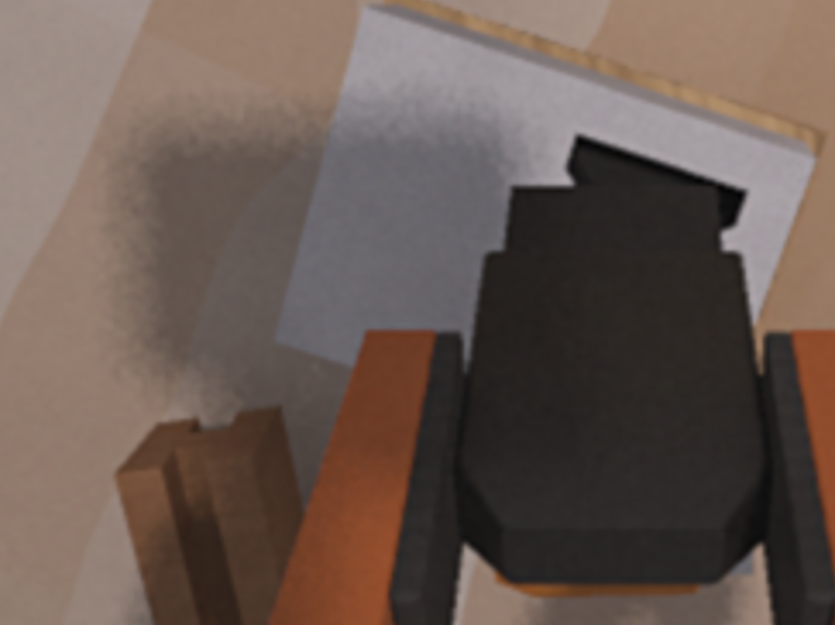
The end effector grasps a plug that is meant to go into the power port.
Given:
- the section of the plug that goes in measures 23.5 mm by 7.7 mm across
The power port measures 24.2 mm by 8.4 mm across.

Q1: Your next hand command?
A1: Swing the plug's tail end 3.7 degrees to the left and 22.6 degrees toward the top of the picture, pivoting on its tip. Turn it 17.4 degrees clockwise, as seen from its tail end. Shift the plug 4 mm to the right and 1 mm toward the bottom of the picture. Then push it straight in.

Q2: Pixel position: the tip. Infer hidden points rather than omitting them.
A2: (613, 213)

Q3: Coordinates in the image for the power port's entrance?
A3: (652, 191)

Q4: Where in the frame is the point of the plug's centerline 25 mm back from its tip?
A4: (613, 347)

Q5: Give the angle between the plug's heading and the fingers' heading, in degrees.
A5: 0.0

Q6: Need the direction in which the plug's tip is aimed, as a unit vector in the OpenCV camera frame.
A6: [0.00, -0.59, 0.81]

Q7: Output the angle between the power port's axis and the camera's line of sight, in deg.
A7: 9.5

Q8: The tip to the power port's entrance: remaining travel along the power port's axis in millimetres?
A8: Unclear from nearly end-on: about 9 to 27 mm. A side view would settle it.

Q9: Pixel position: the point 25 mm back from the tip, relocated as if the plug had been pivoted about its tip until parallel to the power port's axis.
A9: (595, 258)

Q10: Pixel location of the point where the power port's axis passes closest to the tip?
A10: (644, 222)

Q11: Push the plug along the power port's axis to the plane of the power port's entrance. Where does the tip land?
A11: (625, 183)
